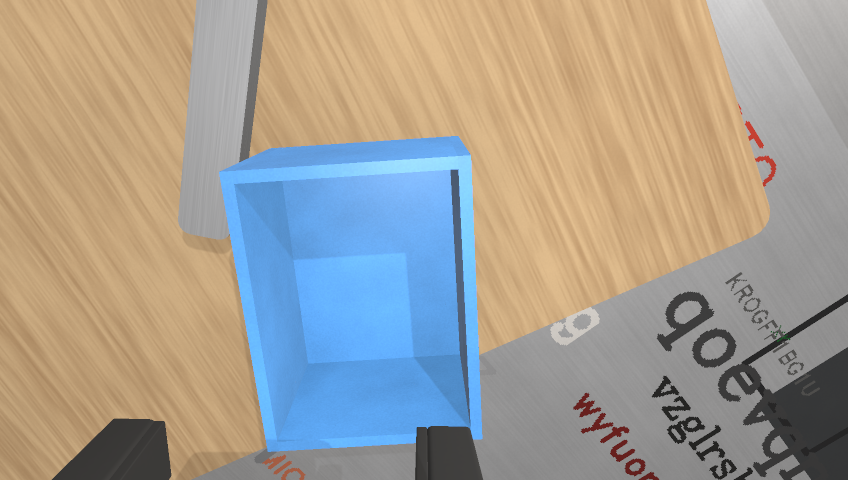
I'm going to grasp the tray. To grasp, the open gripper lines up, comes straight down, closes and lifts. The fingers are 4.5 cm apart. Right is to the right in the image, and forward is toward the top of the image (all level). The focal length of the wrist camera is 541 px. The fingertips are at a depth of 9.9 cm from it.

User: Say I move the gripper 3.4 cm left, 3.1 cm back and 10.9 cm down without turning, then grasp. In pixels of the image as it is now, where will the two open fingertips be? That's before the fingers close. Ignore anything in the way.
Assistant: (216, 332) and (331, 335)

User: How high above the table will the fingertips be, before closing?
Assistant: 2.9 cm

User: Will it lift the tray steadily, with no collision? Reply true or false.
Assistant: true

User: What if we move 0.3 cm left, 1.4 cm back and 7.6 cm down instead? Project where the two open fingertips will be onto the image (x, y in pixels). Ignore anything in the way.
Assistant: (270, 332) and (409, 336)

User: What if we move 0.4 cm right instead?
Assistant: (192, 447) and (438, 453)

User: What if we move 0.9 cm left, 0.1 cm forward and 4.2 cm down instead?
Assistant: (206, 338) and (382, 342)

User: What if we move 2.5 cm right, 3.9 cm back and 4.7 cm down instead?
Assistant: (348, 453) and (505, 457)

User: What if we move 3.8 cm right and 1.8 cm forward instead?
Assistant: (376, 357) and (634, 363)
